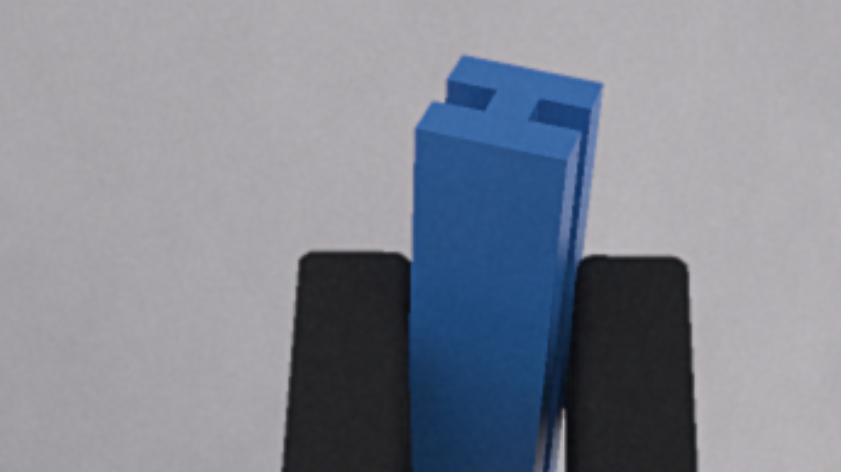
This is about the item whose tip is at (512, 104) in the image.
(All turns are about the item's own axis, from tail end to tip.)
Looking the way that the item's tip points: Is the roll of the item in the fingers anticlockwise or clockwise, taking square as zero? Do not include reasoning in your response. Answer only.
anticlockwise
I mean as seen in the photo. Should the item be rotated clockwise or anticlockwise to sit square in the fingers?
anticlockwise
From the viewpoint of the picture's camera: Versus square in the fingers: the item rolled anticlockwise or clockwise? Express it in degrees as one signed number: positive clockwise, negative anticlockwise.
16
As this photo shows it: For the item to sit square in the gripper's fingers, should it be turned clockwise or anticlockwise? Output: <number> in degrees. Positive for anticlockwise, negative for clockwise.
16
